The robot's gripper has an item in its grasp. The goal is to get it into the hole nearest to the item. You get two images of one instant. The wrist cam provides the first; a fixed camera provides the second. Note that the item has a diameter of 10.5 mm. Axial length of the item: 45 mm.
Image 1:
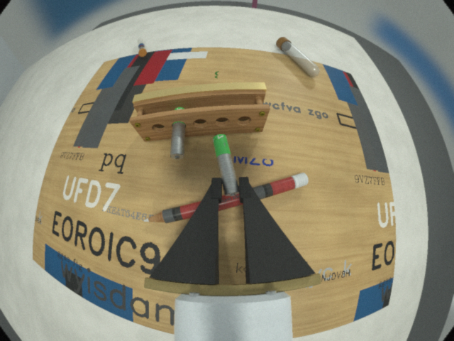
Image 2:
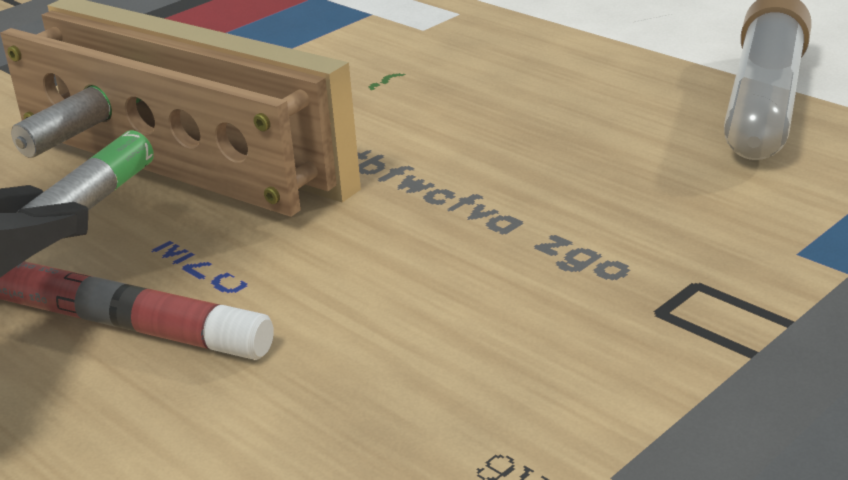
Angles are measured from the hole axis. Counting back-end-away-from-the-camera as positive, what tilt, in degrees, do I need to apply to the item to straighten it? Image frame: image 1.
-2 degrees
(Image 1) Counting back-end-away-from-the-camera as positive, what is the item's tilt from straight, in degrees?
2 degrees
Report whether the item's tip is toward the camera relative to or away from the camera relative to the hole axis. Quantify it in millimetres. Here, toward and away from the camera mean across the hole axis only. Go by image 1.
Toward, 0.3 mm
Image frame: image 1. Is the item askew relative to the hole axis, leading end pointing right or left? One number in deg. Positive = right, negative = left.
-8
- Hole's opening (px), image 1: (222, 122)
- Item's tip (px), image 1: (219, 137)
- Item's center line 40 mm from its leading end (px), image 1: (231, 188)
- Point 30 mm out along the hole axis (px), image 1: (225, 155)
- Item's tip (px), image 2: (138, 147)
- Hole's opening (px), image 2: (184, 128)
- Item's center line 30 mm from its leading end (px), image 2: (66, 201)
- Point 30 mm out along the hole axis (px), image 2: (105, 174)
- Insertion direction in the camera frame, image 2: [0.57, -0.46, 0.68]
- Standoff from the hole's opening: 14.6 mm
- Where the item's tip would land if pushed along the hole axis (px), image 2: (176, 125)
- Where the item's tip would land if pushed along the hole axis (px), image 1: (218, 122)
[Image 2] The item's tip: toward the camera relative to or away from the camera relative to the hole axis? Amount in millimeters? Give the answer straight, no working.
Away, 2.5 mm
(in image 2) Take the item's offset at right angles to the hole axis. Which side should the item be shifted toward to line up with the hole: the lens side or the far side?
the lens side
